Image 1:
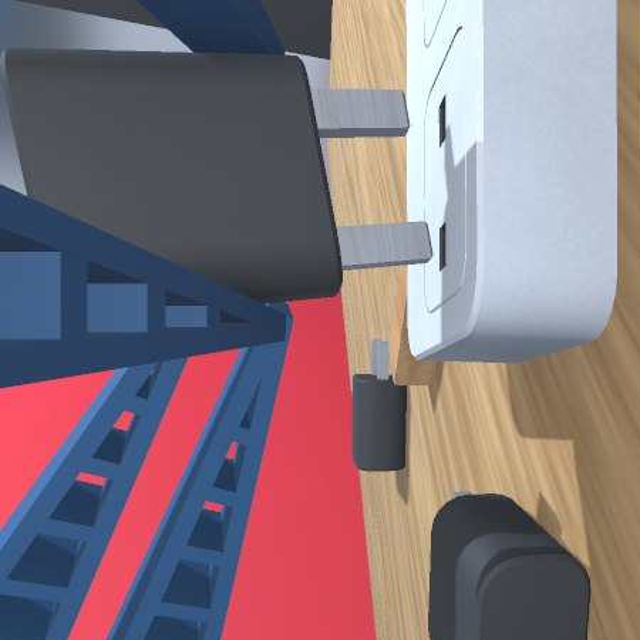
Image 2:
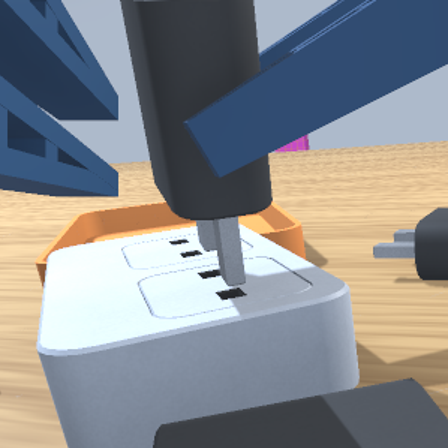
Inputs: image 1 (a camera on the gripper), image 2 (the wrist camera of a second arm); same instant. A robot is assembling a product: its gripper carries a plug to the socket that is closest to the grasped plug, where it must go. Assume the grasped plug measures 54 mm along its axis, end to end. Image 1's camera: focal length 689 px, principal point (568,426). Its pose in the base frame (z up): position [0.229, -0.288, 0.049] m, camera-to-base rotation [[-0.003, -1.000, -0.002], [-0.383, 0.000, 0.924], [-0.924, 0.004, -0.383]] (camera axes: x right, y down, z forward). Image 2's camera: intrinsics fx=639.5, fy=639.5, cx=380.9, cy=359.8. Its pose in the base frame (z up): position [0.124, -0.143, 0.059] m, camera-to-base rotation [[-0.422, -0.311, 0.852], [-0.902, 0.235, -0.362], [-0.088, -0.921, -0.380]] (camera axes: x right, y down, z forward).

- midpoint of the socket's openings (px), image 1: (442,184)
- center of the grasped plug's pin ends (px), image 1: (417,178)
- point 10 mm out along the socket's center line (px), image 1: (384,176)
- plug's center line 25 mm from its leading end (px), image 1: (261,184)
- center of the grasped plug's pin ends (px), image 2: (221,262)
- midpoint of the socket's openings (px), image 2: (220,283)
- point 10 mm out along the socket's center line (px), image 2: (212,240)
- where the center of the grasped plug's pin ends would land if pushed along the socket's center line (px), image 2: (224,282)
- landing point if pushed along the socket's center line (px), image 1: (443,181)
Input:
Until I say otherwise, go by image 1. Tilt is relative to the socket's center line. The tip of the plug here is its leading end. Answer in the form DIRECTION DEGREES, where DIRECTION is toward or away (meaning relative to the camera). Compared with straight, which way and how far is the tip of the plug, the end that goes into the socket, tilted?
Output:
away 3.9
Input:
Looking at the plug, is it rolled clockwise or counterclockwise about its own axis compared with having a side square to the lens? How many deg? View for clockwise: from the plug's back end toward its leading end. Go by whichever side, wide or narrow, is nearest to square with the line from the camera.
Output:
17.7° counterclockwise
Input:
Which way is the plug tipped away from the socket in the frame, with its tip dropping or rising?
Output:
rising
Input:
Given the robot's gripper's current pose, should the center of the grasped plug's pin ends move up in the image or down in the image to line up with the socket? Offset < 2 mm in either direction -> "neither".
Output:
neither
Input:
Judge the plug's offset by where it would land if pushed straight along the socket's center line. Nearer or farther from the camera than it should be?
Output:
nearer
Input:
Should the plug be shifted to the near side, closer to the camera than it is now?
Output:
No
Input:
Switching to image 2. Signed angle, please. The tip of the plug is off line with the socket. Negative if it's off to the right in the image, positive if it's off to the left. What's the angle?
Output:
2.2°
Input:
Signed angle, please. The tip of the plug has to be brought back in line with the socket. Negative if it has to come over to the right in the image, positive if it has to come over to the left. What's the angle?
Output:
-2.2°
